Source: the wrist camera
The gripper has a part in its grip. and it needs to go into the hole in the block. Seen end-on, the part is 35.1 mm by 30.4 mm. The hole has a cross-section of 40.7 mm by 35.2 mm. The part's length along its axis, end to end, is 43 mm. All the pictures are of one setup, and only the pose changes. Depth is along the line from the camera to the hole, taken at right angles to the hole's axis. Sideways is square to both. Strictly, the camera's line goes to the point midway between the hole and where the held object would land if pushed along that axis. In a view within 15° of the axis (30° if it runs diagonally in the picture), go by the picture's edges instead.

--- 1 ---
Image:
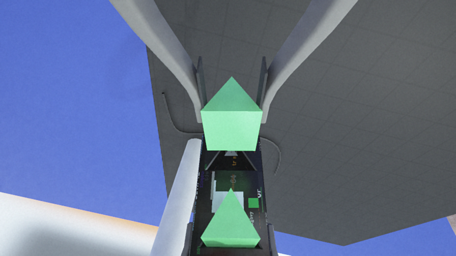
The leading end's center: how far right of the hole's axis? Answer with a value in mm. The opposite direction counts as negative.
0.0
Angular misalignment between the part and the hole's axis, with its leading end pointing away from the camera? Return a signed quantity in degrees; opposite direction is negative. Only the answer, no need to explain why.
0
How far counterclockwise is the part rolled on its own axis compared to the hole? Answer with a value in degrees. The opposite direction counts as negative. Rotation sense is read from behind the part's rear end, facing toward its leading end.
0
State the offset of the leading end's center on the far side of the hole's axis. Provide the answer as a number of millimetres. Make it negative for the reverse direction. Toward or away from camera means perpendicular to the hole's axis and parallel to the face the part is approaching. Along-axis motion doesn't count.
0.0
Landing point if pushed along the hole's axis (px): (231, 157)
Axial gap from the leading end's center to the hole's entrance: 28.3 mm

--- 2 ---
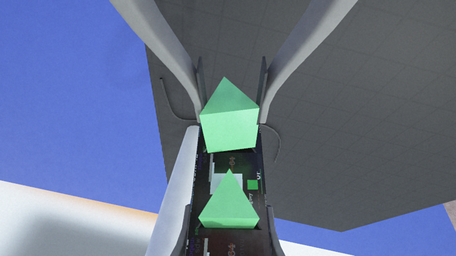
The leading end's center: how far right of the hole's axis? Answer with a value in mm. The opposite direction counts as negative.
-0.2
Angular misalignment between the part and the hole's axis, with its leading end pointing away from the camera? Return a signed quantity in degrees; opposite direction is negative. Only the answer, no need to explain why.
-2
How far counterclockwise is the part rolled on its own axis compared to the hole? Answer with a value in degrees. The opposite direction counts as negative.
8
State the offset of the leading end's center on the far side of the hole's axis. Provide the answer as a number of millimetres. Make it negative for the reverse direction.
-8.8
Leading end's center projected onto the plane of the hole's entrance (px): (229, 148)
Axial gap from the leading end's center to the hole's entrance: 15.8 mm

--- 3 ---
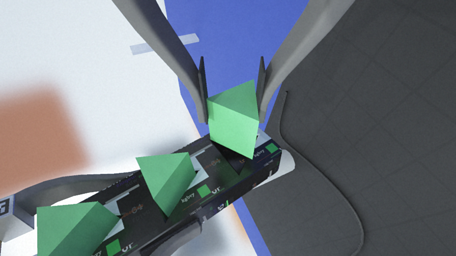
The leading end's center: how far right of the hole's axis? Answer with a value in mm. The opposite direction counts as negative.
1.6
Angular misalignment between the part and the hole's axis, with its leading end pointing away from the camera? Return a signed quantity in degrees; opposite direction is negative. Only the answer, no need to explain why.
6
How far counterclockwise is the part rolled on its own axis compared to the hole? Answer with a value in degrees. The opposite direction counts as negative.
26
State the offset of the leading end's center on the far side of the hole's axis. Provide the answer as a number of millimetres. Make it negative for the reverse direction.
-0.1
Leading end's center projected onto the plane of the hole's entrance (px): (237, 147)
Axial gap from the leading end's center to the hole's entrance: 10.9 mm

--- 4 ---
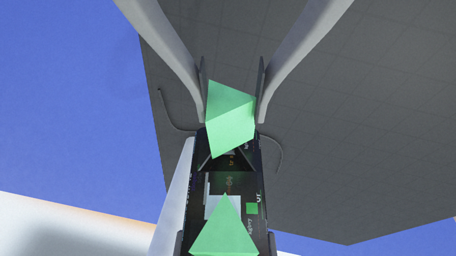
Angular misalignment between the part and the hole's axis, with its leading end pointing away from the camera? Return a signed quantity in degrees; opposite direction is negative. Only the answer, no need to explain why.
0
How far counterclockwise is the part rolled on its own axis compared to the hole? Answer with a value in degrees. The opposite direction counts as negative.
31
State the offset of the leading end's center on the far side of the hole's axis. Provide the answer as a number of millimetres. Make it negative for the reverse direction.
9.4
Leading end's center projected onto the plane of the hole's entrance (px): (227, 146)
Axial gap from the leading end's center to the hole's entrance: 11.0 mm

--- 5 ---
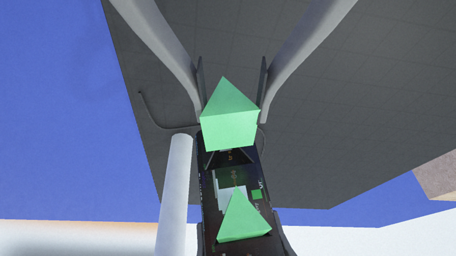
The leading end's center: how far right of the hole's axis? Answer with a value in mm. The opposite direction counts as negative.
0.0
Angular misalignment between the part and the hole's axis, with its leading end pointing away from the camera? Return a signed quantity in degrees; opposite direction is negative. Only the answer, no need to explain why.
0
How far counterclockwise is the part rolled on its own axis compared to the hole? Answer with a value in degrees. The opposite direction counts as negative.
0
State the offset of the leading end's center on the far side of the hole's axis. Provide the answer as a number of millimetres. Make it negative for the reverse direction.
-0.1
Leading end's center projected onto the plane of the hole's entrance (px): (227, 153)
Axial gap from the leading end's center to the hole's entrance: 29.4 mm

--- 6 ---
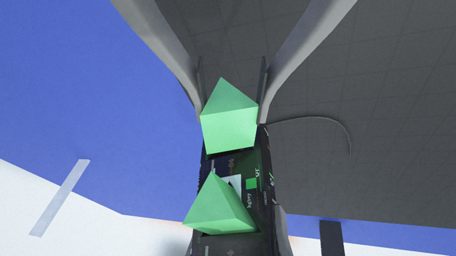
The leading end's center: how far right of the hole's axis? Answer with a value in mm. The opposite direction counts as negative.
0.4
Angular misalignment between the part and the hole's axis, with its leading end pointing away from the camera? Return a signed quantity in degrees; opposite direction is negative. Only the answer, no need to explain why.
16
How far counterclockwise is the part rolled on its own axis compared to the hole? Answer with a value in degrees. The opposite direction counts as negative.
13
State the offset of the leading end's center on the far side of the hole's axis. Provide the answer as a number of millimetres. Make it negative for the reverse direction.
-7.0
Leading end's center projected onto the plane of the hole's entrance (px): (234, 146)
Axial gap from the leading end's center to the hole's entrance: 11.2 mm

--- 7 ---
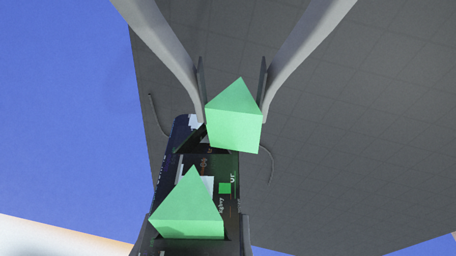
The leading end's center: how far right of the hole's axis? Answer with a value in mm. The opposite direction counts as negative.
24.9
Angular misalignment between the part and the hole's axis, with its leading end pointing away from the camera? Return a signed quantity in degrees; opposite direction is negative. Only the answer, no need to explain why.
5
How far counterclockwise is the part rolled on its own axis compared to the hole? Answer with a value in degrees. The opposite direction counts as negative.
-11
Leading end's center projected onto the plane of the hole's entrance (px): (236, 140)
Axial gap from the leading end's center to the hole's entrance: 1.7 mm
